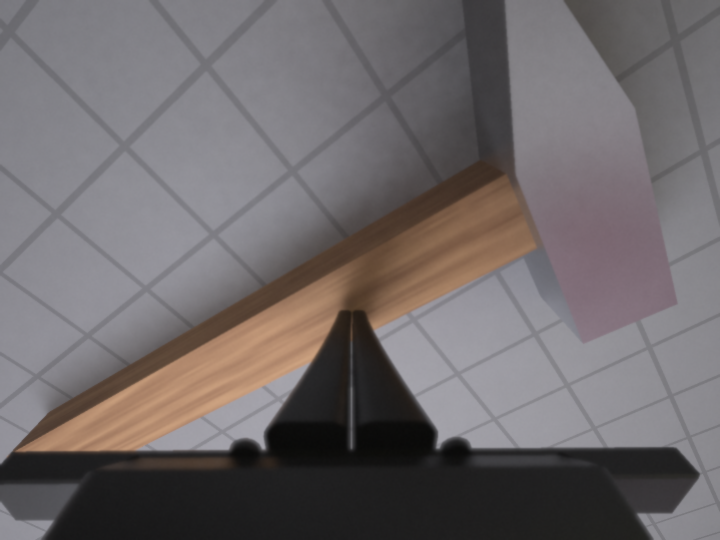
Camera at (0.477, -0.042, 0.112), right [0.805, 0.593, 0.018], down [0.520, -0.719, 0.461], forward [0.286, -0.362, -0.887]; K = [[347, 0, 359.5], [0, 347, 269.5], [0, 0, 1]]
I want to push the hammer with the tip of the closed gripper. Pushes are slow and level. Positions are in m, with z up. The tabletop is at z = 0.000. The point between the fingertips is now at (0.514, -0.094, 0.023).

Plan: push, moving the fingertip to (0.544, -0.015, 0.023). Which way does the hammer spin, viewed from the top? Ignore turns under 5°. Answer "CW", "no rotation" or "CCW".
no rotation

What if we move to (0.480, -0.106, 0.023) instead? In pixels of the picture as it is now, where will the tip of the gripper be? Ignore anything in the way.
(235, 292)

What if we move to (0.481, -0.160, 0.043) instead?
(134, 451)
